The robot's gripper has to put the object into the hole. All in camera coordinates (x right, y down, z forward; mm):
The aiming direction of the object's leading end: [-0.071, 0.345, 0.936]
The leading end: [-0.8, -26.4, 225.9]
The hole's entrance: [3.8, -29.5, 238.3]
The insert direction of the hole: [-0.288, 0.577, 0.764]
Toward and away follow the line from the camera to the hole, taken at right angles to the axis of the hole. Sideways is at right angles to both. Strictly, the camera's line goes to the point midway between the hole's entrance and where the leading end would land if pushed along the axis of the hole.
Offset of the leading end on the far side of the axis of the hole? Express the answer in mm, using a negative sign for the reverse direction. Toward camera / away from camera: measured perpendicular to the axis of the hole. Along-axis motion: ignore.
-11.5

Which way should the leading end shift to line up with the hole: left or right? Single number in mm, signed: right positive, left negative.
3.5

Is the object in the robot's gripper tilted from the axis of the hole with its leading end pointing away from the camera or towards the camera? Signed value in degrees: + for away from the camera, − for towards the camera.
20

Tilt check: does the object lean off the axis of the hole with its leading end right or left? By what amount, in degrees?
Right, 6°
